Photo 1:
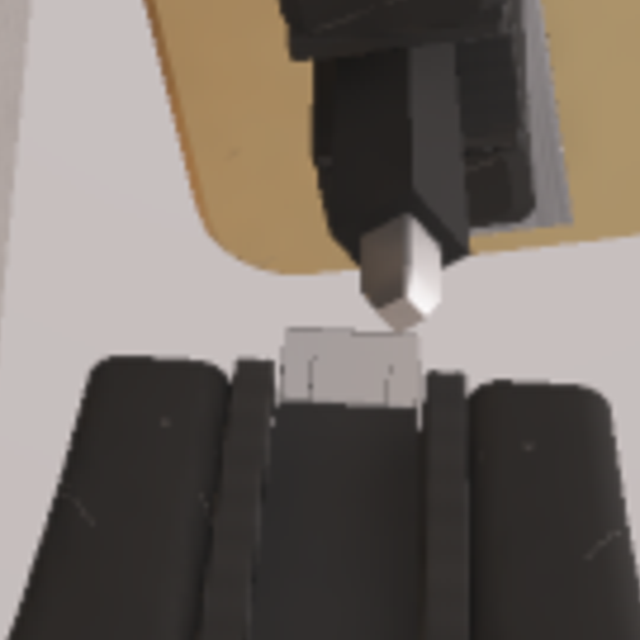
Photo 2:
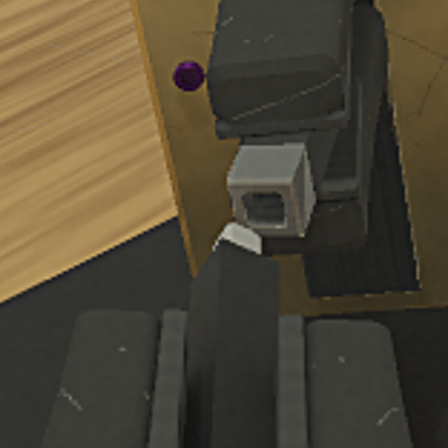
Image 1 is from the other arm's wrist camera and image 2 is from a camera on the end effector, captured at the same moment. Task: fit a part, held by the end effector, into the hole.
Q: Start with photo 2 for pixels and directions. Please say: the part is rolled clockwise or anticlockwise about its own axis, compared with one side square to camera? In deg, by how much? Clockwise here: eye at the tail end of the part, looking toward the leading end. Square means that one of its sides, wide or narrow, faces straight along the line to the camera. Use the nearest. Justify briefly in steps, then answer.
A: Across its leading end, its midline runs from (227, 230) to (247, 238)
Square to the camera, that would run from (225, 234) to (248, 234)
So it's rolled about 26° clockwise
Final answer: clockwise, 26°
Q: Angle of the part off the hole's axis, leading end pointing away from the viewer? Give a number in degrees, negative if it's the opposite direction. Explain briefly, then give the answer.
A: If it were straight, the part would be seen about 40° from end-on
It's seen about 37° from end-on
Its tail end leans 40 - 37 = 3° toward the viewer, so its leading end points away from the viewer
Final answer: 3
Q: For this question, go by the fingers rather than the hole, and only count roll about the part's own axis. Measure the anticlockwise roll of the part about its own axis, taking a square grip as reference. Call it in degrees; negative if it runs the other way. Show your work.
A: Across its leading end, its midline runs from (227, 230) to (247, 238)
Square in the fingers, that would run from (225, 234) to (248, 235)
So it's rolled about 26° clockwise
Final answer: -26
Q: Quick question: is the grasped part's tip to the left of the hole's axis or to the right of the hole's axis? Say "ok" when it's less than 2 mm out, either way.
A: ok
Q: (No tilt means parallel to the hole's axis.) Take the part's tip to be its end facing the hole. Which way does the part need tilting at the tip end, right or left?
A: Right
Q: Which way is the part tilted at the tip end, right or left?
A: Left
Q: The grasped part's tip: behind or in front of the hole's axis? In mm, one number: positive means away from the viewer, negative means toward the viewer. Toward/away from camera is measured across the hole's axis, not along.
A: -2.2
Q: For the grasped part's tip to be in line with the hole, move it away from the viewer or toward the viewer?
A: away
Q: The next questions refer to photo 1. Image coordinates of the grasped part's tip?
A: (401, 314)
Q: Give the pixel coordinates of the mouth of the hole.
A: (349, 385)
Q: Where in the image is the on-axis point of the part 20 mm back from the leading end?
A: (397, 91)
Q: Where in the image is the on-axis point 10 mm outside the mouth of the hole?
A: (355, 285)
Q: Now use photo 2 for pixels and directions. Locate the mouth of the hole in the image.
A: (264, 209)
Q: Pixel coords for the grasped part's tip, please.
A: (237, 234)
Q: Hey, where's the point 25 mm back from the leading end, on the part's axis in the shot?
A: (229, 438)
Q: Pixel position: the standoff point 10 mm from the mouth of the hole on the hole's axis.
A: (240, 272)
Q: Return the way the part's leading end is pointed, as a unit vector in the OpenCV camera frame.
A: [0.04, -0.39, 0.92]
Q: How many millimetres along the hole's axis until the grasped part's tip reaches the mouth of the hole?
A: 7.8 mm
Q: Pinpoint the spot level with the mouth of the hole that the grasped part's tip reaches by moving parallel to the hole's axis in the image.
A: (256, 187)
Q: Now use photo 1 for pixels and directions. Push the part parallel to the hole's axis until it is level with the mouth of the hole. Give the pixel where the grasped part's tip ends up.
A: (400, 395)
